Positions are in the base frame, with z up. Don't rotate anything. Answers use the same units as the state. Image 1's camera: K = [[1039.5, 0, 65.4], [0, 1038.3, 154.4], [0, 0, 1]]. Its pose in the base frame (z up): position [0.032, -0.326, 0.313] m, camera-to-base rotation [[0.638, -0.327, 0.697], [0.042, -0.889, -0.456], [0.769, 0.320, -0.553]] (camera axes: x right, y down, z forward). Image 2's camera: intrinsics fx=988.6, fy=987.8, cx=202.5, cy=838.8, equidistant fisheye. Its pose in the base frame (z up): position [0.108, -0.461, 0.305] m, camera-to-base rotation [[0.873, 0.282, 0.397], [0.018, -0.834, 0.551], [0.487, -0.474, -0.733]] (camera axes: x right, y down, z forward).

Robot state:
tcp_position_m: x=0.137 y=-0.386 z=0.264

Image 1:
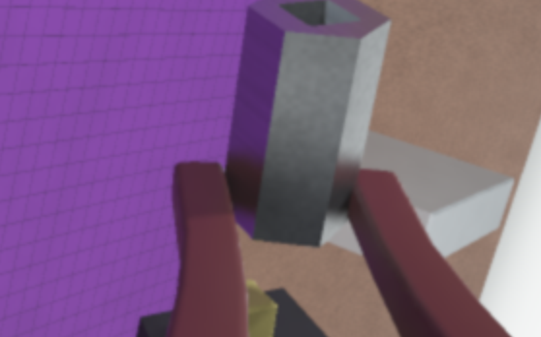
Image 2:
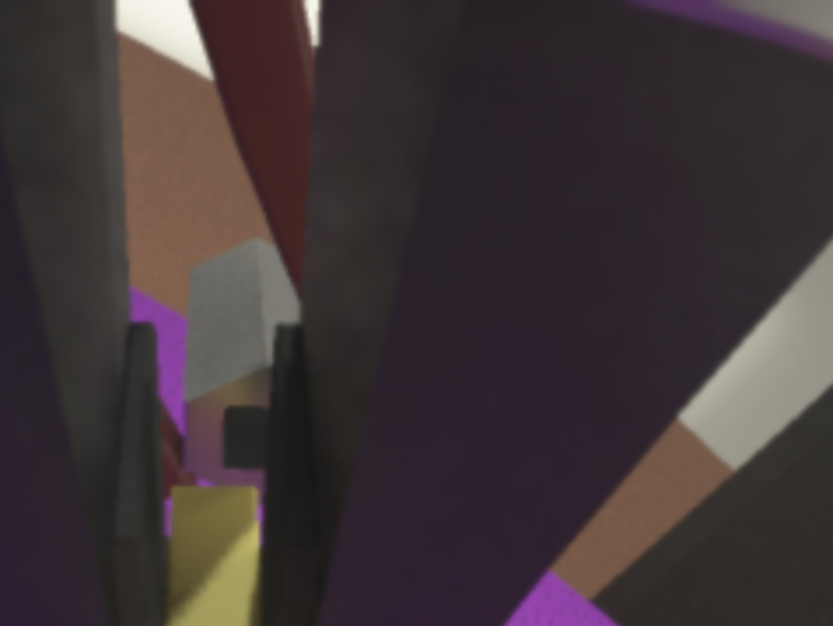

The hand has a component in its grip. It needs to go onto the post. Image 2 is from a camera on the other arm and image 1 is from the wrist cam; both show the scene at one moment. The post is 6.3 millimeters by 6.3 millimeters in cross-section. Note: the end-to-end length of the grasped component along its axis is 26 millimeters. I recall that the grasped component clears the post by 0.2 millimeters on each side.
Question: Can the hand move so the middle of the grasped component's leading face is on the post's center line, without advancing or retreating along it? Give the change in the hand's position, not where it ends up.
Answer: x=-0.003 y=0.000 z=-0.002

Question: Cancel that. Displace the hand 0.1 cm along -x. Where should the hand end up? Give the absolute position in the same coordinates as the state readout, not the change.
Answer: x=0.136 y=-0.386 z=0.264
